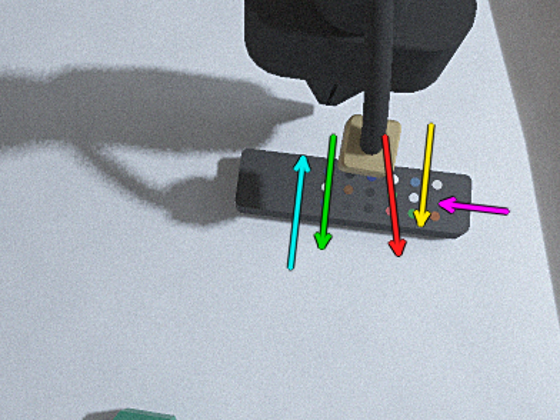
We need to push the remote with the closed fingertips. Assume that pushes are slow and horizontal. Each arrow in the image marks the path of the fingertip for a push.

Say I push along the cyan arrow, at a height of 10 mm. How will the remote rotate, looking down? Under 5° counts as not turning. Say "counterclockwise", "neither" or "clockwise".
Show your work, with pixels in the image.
The push goes from [290, 267] to [303, 158].
In the image, it goes mostly up.
The center of mass is at [351, 193].
The push's line passes left of the center of mass.
Pushing up, left of the center of mass, turns it clockwise.
Answer: clockwise
